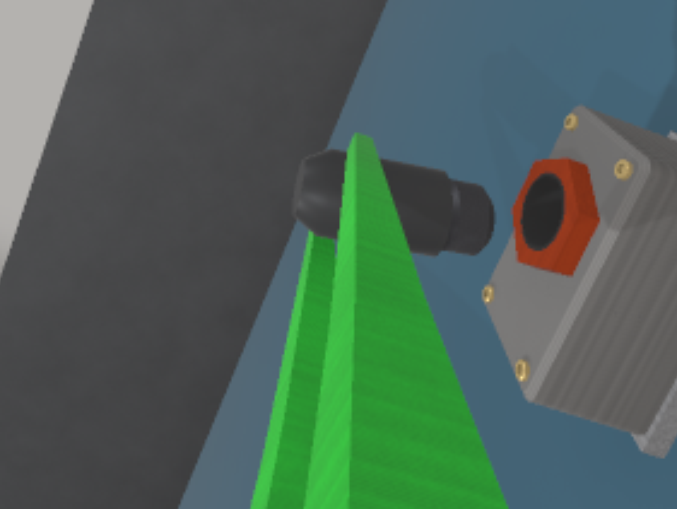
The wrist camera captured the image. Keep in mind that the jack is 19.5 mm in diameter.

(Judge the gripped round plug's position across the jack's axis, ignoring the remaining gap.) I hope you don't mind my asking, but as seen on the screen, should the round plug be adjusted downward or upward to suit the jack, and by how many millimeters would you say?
Upward, 7.7 mm
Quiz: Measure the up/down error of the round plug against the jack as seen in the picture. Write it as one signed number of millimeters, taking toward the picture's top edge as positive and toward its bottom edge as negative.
-7.7 mm
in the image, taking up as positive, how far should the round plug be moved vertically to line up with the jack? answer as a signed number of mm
+7.7 mm
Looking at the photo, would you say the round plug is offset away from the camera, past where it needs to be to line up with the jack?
Yes
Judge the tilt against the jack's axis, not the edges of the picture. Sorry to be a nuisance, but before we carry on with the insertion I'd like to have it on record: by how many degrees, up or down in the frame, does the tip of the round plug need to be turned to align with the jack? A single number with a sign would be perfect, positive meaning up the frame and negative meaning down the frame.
-8°
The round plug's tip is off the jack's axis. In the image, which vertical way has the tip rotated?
Up
